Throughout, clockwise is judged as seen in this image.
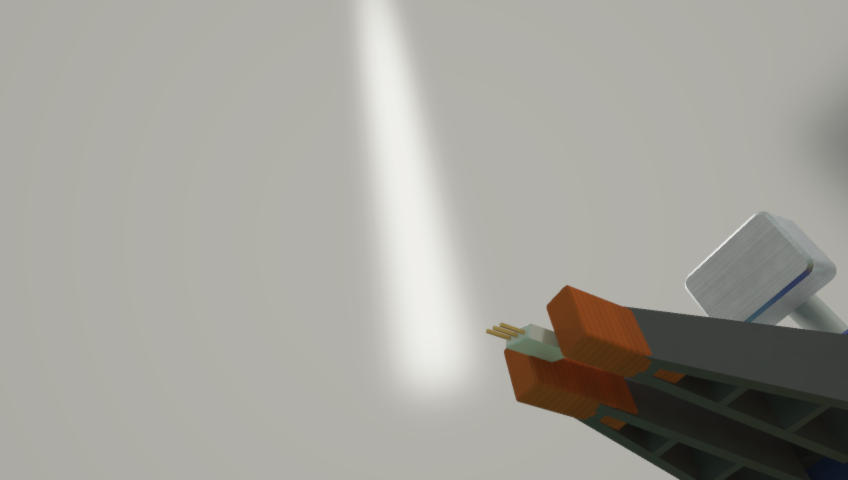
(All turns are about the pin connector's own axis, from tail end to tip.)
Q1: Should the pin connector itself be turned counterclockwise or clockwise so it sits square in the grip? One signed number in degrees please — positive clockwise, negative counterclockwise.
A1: -23
